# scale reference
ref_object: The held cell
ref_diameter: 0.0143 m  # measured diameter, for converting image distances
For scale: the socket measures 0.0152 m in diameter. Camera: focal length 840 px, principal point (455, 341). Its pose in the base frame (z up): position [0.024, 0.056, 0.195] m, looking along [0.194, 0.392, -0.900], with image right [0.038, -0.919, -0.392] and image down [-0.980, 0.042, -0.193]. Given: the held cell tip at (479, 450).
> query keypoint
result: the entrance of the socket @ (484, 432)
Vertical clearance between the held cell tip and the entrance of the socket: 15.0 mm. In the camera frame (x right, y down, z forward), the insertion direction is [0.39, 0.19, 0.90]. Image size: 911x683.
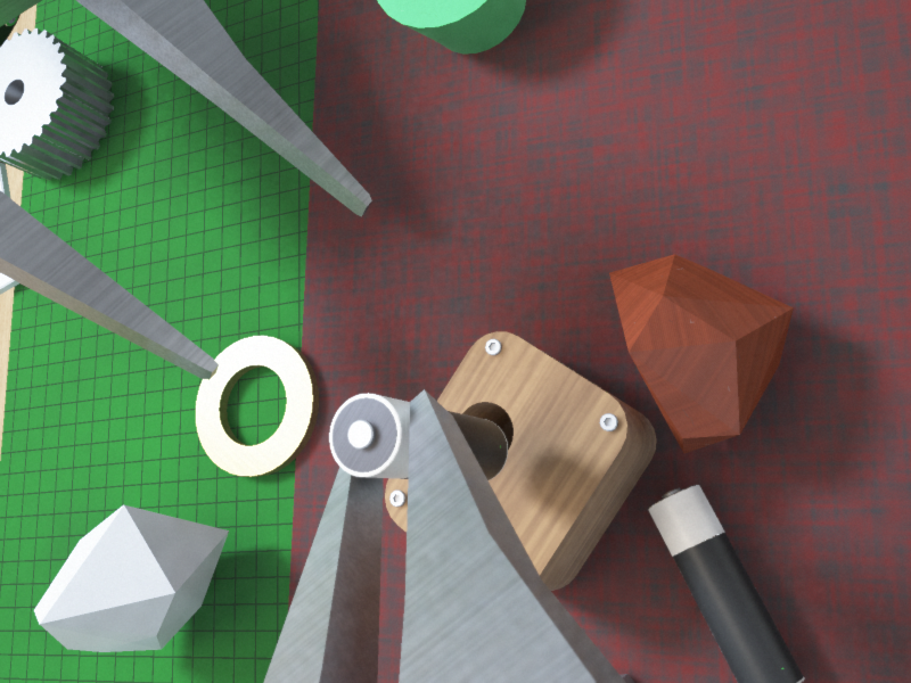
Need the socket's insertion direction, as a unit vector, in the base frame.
[0.00, 0.00, -1.00]

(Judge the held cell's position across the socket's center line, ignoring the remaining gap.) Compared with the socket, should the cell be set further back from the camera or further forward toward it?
Further back

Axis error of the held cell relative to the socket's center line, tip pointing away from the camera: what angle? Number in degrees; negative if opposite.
-1

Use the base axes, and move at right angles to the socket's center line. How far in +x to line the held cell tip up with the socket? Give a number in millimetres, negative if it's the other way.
5

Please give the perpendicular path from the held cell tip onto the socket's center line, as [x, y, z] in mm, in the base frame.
[5.4, 4.8, 0.0]

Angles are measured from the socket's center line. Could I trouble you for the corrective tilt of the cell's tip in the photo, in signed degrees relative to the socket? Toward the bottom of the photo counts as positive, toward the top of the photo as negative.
+2°

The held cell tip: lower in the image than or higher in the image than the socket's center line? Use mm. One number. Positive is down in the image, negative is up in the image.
4

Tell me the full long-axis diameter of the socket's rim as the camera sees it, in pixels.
62 px

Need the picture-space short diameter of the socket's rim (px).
57 px

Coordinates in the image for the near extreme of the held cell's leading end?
(507, 457)

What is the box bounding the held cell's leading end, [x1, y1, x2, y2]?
[450, 418, 508, 482]

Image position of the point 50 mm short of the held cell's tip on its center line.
(363, 434)

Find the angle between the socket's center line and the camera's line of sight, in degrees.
22°

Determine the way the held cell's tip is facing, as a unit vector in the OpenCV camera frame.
[0.42, 0.17, 0.89]

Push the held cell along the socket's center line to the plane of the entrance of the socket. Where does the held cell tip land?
(501, 455)

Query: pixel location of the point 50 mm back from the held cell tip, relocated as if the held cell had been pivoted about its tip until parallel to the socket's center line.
(371, 428)
